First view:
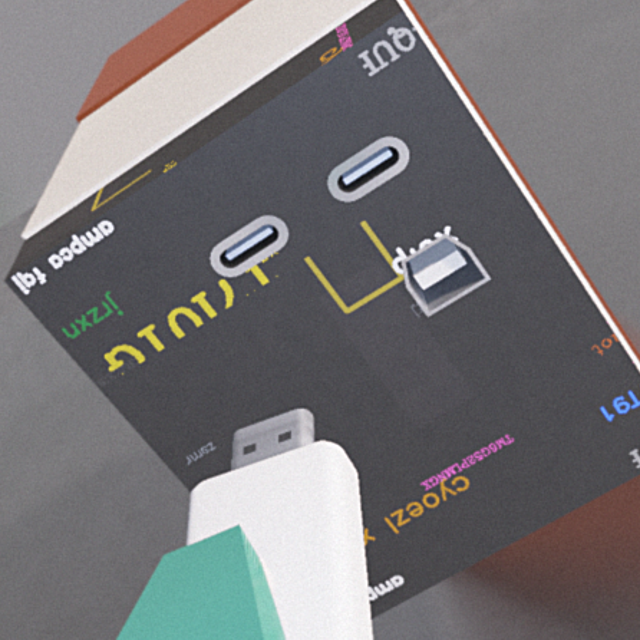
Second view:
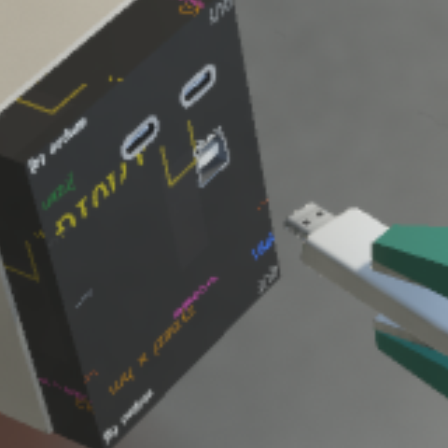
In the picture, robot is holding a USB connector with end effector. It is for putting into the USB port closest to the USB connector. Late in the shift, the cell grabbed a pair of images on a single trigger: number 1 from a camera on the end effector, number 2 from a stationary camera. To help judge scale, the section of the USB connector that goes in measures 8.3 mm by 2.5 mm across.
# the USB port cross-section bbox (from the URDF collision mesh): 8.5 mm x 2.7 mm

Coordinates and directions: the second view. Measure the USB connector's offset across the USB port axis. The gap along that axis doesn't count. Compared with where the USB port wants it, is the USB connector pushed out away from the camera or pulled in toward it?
Pushed out
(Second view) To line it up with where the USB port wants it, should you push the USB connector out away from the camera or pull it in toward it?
Pull in
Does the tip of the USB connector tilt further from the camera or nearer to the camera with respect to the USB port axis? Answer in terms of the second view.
nearer
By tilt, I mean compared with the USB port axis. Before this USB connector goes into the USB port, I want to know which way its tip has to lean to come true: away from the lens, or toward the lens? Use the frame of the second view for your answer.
Away from the lens
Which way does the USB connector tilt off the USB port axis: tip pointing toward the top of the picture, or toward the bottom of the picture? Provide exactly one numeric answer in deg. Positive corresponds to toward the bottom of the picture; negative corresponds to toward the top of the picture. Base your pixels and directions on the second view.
-11
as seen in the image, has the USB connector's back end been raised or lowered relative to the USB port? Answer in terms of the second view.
it's been lowered.
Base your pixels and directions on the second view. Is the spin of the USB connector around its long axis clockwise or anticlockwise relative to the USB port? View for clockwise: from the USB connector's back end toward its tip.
clockwise
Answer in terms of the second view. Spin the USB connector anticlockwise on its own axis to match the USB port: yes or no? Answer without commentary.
yes
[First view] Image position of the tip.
(272, 426)
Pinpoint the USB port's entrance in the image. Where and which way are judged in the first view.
(249, 246)
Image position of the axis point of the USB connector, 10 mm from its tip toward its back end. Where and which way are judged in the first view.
(273, 507)
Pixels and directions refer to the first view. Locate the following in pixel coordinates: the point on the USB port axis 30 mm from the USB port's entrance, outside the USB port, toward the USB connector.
(246, 369)
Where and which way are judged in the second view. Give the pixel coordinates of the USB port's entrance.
(140, 138)
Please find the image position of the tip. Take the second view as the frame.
(298, 214)
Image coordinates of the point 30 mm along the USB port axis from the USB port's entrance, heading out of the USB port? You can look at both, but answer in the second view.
(273, 188)
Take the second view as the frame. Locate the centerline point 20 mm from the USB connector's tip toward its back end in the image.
(383, 270)
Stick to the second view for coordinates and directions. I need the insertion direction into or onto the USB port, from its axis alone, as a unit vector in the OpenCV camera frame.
[-0.86, -0.36, 0.35]
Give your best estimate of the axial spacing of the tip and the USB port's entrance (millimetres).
35
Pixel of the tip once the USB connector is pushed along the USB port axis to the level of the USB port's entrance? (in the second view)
(144, 156)
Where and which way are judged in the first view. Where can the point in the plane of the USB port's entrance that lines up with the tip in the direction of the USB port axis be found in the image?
(269, 271)
